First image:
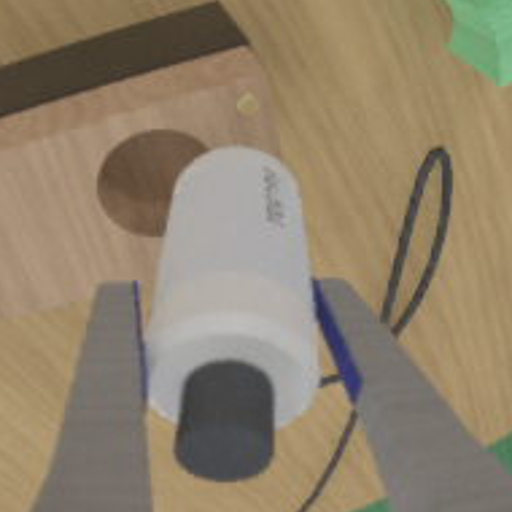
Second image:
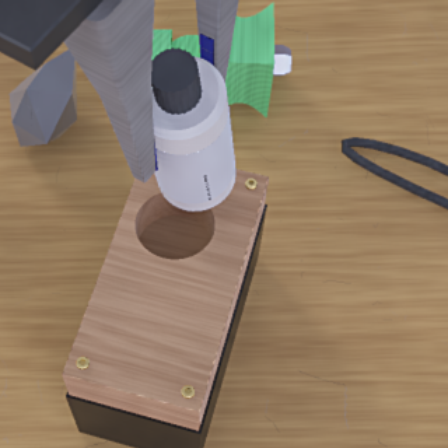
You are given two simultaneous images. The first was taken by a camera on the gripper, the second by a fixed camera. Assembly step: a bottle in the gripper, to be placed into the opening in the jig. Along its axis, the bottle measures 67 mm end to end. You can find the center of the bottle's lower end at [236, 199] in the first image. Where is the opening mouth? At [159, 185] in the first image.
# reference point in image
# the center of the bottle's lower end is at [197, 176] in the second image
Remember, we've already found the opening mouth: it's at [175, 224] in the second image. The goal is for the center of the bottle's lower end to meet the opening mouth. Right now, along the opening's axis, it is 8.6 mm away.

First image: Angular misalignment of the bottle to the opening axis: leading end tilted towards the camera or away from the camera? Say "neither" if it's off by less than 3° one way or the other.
away
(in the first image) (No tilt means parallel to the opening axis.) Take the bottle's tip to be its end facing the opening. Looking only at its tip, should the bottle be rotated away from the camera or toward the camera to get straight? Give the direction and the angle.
Toward the camera, 4°
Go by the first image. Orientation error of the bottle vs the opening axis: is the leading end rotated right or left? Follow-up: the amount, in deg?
right, 11°
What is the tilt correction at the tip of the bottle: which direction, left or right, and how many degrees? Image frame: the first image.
Left, 11°
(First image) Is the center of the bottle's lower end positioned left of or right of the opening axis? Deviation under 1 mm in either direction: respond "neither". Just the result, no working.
right
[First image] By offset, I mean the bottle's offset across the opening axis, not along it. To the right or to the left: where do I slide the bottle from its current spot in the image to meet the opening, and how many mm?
To the left, 16 mm
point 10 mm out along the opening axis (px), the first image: [163, 209]
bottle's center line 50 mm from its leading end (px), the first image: [229, 364]
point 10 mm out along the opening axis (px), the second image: [174, 208]
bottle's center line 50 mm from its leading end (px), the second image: [180, 103]
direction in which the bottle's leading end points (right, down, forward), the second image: [0.13, 0.25, 0.96]
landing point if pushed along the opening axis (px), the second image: [196, 190]
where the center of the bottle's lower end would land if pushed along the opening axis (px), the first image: [229, 180]
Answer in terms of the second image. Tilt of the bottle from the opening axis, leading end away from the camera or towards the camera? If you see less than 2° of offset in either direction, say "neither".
away
